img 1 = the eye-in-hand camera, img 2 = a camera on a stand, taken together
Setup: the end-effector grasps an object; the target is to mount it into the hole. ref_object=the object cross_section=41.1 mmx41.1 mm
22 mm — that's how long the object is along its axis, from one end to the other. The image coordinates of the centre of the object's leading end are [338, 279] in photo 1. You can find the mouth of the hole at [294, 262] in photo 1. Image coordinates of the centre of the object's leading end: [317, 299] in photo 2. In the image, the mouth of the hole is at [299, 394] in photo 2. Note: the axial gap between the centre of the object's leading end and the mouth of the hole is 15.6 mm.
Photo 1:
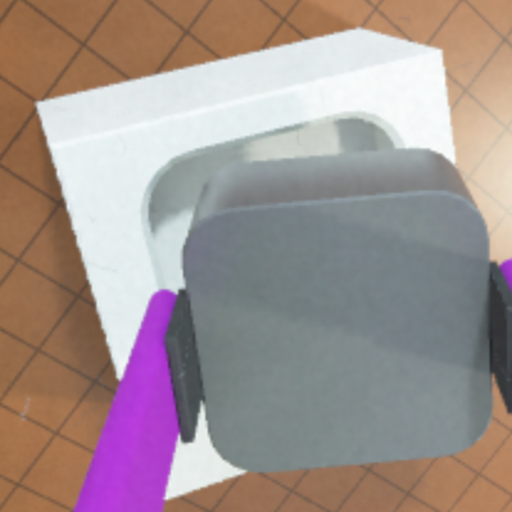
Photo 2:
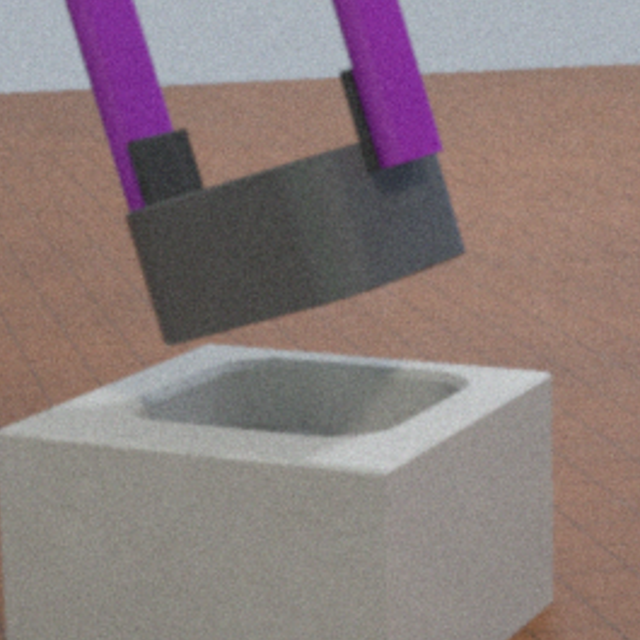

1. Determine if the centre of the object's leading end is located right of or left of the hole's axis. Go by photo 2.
right

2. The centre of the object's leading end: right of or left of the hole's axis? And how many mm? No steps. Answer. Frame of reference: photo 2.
right, 3 mm

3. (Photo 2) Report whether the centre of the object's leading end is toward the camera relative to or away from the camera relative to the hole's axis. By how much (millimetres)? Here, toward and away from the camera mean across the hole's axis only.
0 mm

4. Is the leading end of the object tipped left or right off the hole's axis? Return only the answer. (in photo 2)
right

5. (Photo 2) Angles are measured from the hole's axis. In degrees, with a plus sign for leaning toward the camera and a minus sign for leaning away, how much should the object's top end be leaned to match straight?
+8°

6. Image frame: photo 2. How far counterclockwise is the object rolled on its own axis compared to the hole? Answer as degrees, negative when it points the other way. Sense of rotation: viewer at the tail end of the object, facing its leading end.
-5

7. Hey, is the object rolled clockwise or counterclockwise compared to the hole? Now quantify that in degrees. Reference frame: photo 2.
clockwise, 5°
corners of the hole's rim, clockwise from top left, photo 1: [136, 173], [393, 107], [428, 338], [199, 412]
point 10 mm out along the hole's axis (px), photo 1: [312, 281]
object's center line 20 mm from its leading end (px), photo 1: [343, 334]
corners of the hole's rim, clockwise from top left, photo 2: [111, 413], [243, 356], [478, 376], [365, 438]
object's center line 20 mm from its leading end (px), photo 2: [281, 180]
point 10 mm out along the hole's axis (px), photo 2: [298, 334]
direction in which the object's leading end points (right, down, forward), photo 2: [0.29, 0.96, 0.07]
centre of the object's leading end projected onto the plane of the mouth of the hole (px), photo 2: [319, 393]
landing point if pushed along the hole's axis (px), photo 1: [308, 249]

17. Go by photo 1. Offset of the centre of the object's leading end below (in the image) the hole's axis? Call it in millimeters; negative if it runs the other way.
-2
